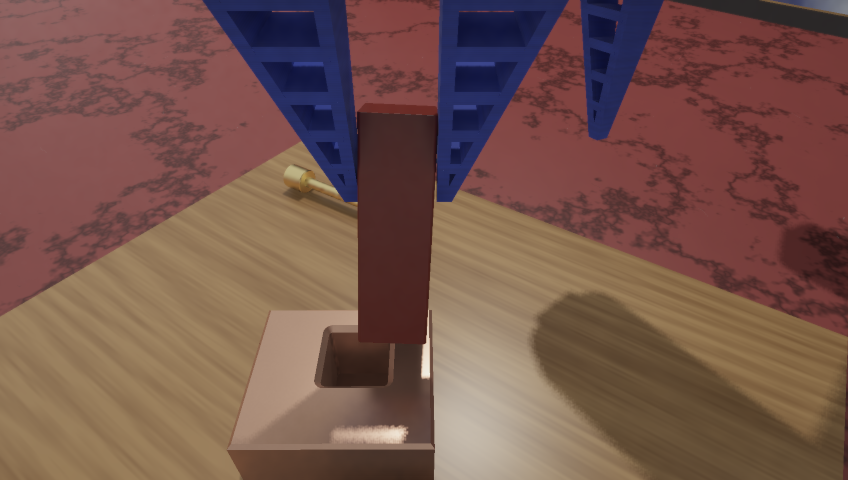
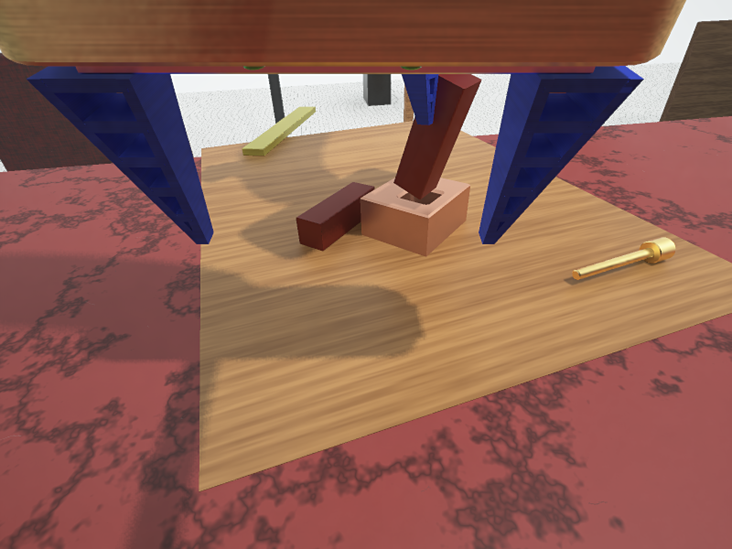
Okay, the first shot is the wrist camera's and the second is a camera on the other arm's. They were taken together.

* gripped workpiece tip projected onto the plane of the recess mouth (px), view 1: (395,347)

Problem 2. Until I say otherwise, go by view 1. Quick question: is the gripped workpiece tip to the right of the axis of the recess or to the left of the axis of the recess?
right

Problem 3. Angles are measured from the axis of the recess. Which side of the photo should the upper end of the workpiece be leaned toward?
The left.

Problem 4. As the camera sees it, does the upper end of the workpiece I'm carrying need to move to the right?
No
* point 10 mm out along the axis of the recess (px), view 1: (353,336)
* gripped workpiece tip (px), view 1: (393,325)
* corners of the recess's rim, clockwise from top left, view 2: (398,196), (414,185), (442,192), (426,203)
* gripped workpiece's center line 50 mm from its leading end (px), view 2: (443,109)

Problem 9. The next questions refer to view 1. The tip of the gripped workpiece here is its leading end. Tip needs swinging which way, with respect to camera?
Away from the camera.

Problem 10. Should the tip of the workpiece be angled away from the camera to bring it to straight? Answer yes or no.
yes
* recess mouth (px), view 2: (420,194)
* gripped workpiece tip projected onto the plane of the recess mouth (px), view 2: (414,202)

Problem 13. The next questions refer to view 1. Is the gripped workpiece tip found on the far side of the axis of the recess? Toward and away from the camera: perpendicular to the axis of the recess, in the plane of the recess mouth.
yes
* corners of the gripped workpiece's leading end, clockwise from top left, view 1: (364,308), (425,310), (426,344), (357,342)
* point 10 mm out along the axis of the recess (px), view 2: (421,180)
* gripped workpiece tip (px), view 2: (415,184)
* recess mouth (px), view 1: (356,354)
